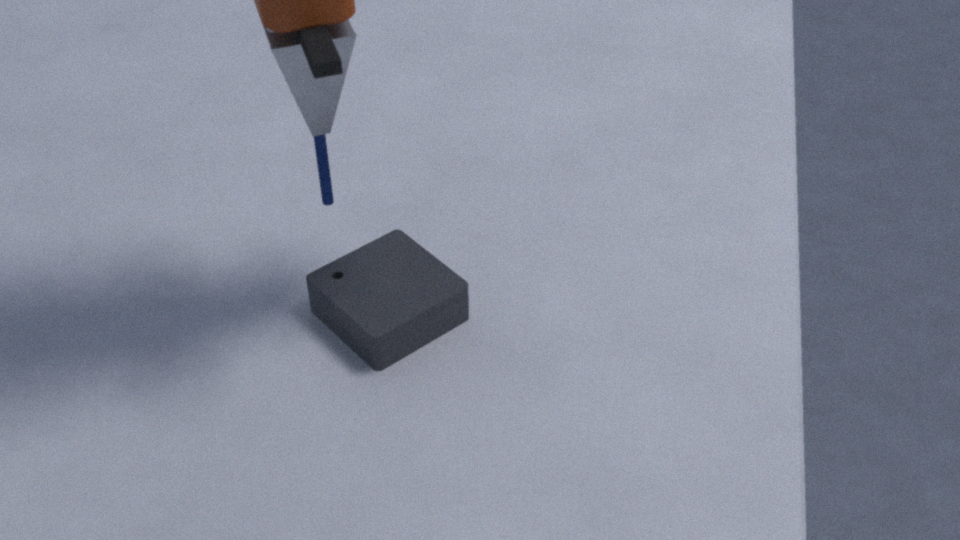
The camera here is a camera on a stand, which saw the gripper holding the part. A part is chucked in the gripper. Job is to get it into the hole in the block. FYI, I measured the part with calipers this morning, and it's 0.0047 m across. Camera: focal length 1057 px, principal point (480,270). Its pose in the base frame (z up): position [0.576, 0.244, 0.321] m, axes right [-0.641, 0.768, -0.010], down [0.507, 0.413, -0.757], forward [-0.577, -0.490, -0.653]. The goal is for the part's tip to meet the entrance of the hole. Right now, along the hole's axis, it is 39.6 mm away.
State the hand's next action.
It's lined up and straight, so push it straight in.

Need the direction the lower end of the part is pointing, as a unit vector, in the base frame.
[0.00, 0.00, -1.00]

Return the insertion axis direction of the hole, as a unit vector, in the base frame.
[0.00, 0.00, -1.00]

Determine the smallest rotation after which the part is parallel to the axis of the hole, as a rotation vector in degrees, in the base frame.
[0, 0, 0]

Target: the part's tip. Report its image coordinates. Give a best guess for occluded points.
(328,202)

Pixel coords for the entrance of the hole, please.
(337,274)

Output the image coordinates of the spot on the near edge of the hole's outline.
(337,278)

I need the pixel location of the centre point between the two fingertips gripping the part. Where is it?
(318,125)

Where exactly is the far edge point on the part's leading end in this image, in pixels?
(327,198)

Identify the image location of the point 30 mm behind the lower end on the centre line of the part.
(320,140)

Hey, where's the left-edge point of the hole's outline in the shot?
(331,275)

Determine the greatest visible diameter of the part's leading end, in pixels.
11 px

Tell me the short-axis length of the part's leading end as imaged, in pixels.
7 px

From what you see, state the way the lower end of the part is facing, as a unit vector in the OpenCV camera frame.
[0.01, 0.76, 0.65]

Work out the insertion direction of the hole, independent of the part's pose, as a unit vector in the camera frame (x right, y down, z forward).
[0.01, 0.76, 0.65]

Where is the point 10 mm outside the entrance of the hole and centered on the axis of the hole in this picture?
(335,257)

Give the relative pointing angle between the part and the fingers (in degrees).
1°

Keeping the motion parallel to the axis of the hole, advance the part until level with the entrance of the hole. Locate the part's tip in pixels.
(337,275)
